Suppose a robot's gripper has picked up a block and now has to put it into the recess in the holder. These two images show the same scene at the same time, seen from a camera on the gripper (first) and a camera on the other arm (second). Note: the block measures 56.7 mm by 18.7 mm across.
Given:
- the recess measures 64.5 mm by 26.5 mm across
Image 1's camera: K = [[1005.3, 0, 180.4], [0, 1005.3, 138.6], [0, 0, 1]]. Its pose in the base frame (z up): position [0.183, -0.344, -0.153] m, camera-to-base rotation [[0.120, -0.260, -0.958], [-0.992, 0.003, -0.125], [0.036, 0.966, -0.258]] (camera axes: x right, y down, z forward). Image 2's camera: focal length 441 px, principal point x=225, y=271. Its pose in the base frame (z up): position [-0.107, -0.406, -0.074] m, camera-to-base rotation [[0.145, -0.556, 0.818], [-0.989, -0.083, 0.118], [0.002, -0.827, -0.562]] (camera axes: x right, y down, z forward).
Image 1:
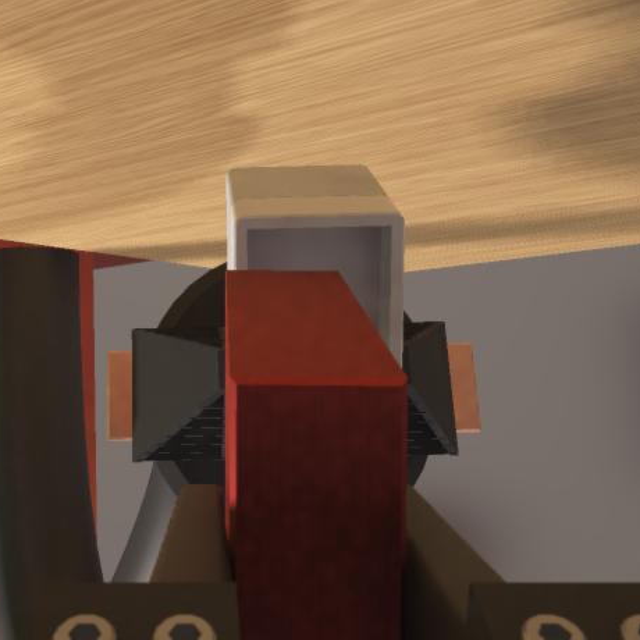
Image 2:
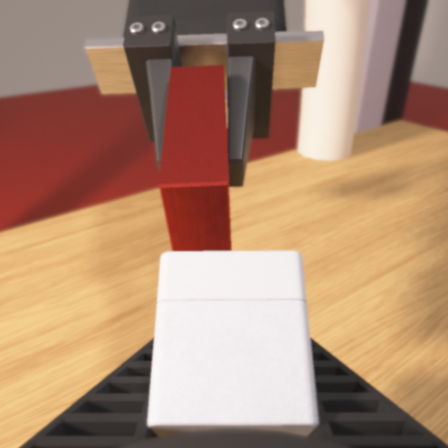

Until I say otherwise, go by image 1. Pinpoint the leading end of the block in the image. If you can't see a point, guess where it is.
x=281, y=436

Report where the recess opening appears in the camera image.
x=319, y=389

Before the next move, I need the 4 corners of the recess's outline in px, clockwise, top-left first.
x=246, y=229, x=391, y=225, x=386, y=539, x=251, y=542

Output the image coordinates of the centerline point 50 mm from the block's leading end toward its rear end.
x=307, y=581

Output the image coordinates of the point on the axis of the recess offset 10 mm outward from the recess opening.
x=326, y=415

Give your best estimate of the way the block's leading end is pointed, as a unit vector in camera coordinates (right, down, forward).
[0.04, -0.05, 1.00]

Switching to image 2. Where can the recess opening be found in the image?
x=231, y=312

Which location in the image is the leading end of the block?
x=202, y=253

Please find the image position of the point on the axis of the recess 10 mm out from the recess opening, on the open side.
x=231, y=281

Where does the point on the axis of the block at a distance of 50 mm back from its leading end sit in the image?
x=203, y=154

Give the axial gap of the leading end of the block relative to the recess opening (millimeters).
21.1 mm

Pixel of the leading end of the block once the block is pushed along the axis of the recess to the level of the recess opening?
x=200, y=315

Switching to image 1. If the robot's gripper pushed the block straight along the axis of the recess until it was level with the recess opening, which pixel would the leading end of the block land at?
x=271, y=379

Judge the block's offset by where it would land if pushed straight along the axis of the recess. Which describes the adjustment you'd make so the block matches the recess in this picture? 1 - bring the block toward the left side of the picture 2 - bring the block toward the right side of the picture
2

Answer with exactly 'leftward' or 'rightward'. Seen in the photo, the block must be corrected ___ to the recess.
rightward

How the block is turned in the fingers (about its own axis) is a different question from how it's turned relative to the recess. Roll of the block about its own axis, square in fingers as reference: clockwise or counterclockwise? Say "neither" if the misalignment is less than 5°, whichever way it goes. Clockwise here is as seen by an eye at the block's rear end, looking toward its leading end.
neither

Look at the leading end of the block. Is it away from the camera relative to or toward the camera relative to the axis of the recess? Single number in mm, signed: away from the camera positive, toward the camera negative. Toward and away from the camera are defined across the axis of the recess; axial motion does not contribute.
-4.1

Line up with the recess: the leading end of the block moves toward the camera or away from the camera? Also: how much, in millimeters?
Away, 4.1 mm

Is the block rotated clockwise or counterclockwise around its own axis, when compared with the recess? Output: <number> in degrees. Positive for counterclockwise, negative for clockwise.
-1

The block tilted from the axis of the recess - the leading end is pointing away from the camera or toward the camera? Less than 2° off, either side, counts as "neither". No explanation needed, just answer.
Away

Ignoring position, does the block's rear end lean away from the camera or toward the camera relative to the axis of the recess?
Toward
